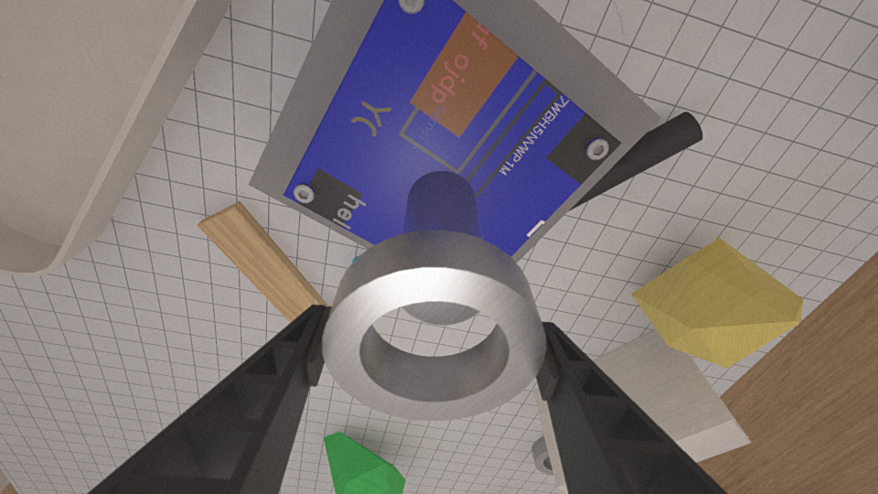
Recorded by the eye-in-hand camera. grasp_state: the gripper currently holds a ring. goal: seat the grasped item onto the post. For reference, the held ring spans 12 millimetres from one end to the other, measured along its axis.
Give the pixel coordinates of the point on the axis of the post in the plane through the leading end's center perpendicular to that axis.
(444, 314)
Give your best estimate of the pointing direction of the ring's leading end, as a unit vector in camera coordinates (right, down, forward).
[-0.01, -0.55, 0.83]
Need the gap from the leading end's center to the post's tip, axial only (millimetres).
6.3
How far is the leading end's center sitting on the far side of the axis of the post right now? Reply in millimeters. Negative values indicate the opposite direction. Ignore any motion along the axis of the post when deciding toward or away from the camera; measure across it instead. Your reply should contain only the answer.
-0.7
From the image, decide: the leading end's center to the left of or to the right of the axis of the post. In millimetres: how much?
2.0 mm left
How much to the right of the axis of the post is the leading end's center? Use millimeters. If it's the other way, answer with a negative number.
-2.0
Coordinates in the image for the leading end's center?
(434, 312)
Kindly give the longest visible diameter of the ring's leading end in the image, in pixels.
196
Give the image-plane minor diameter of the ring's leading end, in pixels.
145
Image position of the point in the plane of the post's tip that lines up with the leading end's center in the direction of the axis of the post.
(434, 292)
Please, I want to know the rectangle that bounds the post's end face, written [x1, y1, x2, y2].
[401, 260, 485, 325]
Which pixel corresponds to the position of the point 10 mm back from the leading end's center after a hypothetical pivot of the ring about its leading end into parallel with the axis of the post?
(434, 349)
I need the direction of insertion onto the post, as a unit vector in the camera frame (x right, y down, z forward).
[-0.01, -0.55, 0.84]
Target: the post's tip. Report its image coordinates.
(443, 295)
